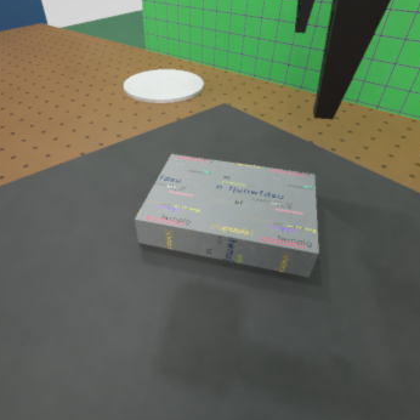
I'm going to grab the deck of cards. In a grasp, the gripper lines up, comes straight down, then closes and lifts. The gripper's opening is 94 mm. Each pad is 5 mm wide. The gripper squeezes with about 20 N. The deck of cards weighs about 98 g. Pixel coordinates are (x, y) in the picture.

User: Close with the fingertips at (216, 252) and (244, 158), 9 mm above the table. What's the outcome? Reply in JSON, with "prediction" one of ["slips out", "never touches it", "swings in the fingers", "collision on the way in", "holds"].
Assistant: {"prediction": "holds"}
